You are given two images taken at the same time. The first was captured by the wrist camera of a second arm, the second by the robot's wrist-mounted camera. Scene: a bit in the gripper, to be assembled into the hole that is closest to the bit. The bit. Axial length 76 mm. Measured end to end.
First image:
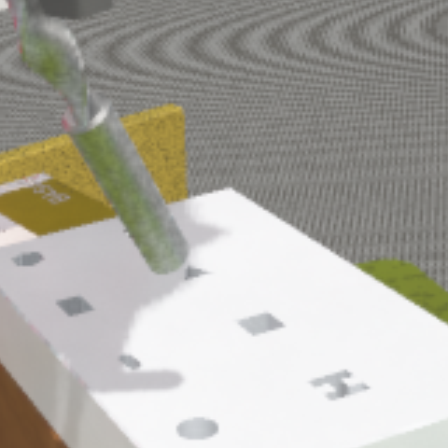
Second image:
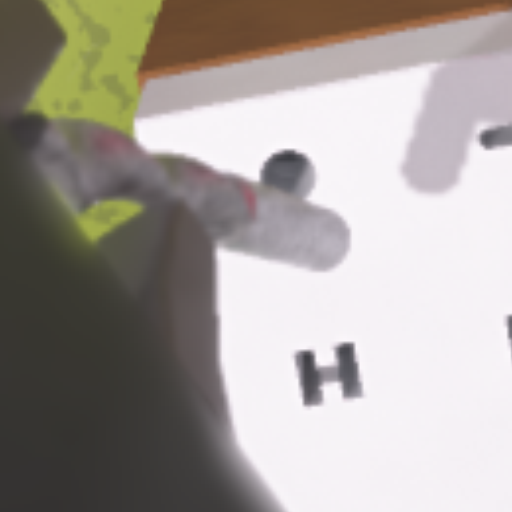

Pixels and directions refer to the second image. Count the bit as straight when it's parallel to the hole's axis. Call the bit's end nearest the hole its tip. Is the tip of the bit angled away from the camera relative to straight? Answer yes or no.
yes

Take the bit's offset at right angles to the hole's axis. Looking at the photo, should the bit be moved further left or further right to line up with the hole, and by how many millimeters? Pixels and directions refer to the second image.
Further left, 3.8 mm

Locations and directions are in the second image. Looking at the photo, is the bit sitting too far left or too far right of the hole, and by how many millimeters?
Too far right, 3.8 mm

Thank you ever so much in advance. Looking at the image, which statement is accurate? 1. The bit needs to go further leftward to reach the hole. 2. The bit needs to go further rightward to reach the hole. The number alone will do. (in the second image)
1

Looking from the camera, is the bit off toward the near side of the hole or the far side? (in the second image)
Near side

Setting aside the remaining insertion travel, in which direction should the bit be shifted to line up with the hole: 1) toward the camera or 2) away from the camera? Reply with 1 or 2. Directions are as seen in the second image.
2

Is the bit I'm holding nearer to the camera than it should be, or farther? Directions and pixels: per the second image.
It's nearer than it should be.

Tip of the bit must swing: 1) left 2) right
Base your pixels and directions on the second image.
1
